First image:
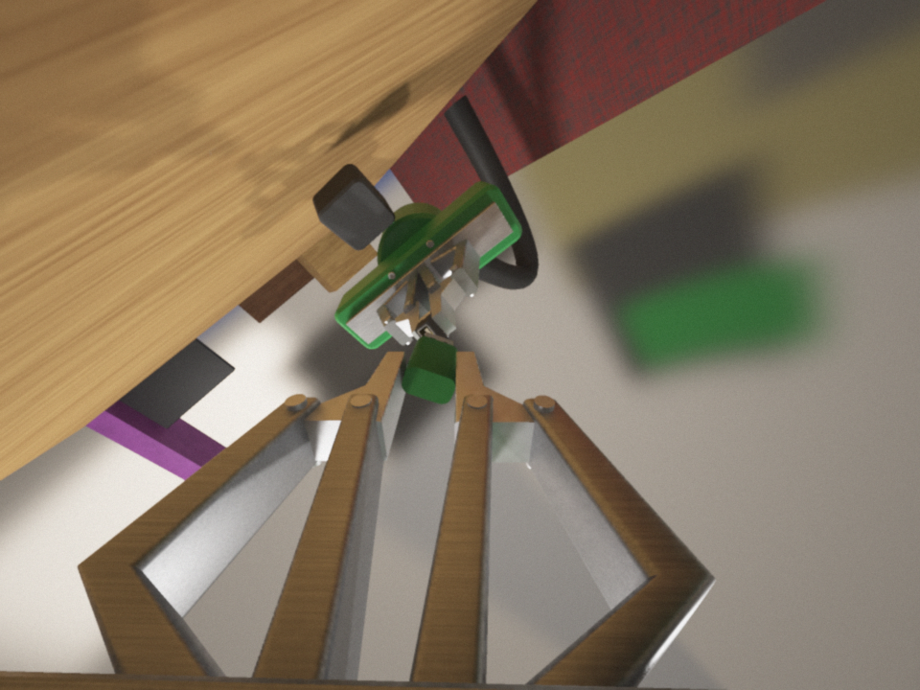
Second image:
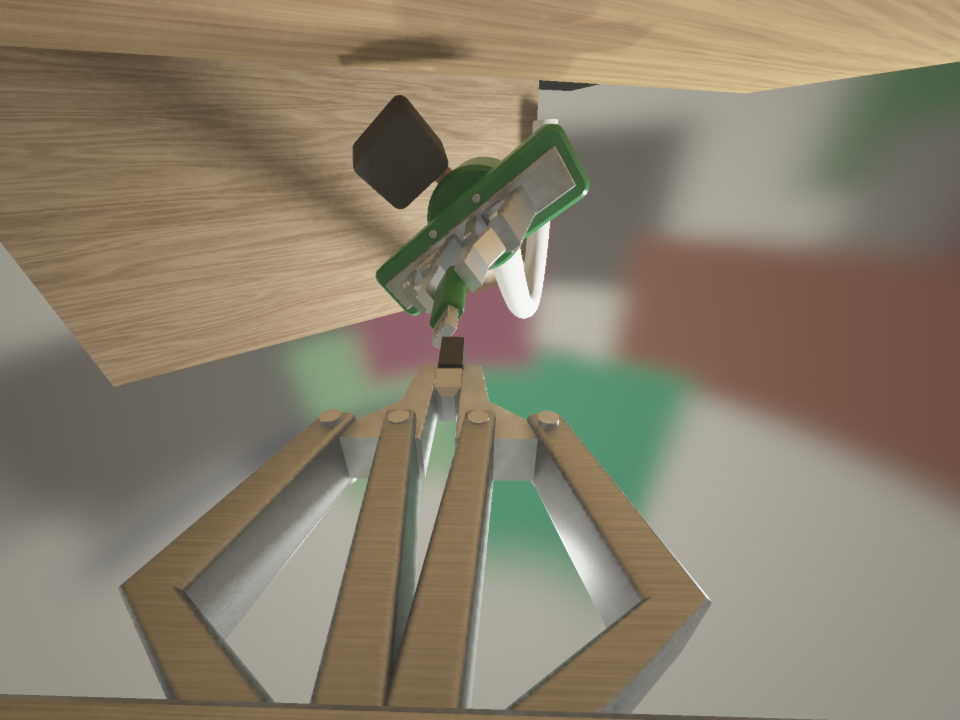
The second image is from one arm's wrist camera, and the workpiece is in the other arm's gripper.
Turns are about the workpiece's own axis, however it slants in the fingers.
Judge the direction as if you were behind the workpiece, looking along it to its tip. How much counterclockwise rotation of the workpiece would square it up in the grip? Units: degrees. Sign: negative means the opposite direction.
+20
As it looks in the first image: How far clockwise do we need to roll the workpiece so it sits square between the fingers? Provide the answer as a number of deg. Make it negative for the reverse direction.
-20
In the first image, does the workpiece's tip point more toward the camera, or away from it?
Away
